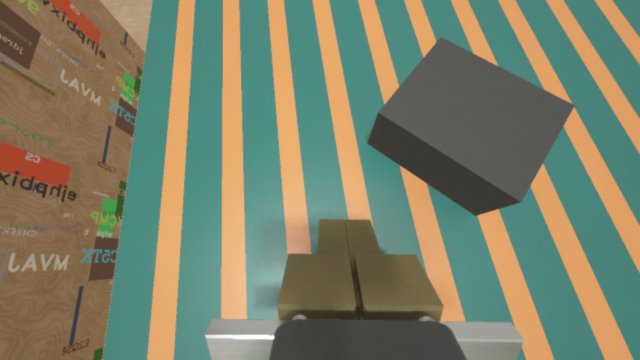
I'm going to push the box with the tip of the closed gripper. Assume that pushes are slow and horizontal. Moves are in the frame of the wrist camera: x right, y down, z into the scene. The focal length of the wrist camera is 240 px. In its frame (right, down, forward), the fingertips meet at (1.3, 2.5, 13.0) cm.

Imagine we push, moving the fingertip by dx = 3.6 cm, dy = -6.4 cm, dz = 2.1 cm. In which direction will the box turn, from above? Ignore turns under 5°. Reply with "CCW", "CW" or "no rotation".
CW

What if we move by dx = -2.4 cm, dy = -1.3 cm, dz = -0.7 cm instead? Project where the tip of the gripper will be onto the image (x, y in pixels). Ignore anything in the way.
(299, 202)
